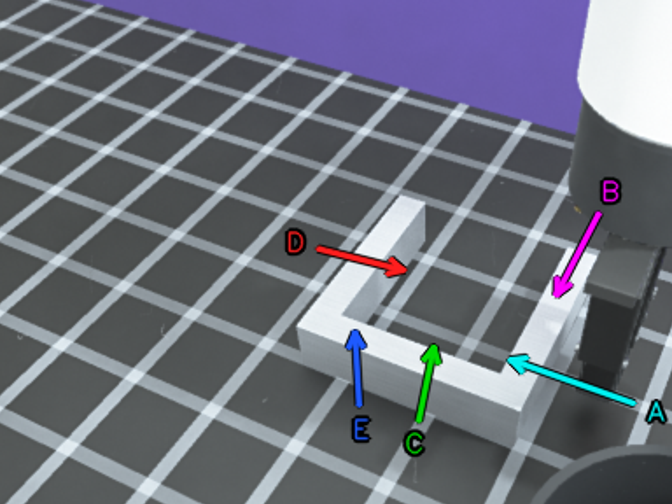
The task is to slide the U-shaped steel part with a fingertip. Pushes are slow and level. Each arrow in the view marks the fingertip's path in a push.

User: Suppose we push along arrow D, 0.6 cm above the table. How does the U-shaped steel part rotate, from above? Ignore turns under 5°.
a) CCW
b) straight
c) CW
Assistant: c
